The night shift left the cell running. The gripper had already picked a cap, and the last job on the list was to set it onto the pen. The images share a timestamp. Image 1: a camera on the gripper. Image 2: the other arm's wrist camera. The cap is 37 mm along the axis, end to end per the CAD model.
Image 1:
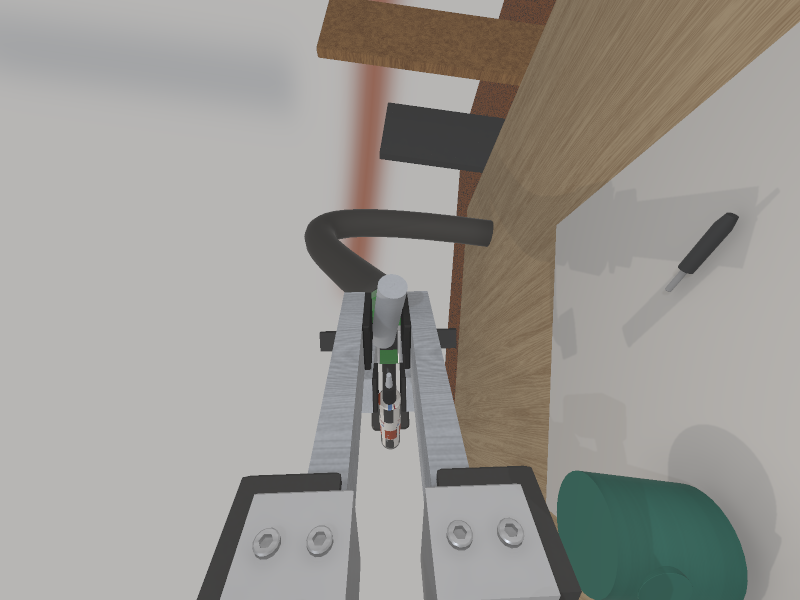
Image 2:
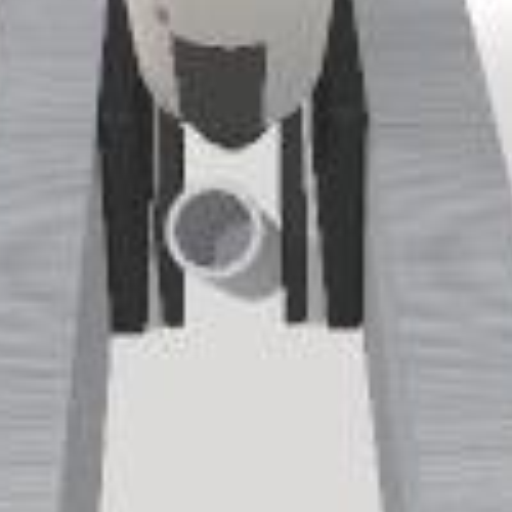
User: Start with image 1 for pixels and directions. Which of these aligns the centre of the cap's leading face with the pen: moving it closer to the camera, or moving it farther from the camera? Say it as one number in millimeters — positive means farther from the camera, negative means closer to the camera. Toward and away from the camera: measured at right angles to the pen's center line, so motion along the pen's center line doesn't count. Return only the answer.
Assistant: -1.5
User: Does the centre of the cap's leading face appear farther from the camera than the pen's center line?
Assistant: yes
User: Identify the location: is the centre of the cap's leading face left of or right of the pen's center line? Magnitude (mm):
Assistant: left, 2.0 mm
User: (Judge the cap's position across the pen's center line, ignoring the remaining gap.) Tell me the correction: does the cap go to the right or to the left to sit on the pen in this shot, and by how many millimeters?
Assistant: To the right, 2.0 millimeters
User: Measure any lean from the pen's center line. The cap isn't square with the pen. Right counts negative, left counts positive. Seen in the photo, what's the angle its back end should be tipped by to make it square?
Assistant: 6°
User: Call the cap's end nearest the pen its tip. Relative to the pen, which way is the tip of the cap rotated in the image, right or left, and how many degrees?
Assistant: Left, 6 degrees
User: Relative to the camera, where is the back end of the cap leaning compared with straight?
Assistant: Toward the camera
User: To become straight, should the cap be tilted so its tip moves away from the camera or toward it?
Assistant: It should be tilted so its tip moves toward the camera.
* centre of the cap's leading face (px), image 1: x=382, y=338
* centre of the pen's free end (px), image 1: x=388, y=374
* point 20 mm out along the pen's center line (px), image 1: x=388, y=353
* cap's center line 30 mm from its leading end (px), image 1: x=390, y=297
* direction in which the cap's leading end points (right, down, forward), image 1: [-0.13, 0.55, 0.83]
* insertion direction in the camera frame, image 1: [-0.01, 0.62, 0.78]
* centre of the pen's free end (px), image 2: x=232, y=141
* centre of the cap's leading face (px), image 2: x=213, y=229
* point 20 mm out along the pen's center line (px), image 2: x=233, y=192
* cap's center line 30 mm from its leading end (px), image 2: x=246, y=254
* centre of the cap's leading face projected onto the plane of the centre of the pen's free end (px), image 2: x=208, y=159
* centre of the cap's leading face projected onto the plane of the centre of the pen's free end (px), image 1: x=384, y=372
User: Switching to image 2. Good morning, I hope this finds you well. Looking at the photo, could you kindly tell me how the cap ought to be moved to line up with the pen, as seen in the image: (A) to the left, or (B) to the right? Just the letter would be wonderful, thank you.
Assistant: B
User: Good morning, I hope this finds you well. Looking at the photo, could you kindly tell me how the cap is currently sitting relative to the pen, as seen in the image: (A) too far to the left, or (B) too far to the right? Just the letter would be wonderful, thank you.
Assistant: A
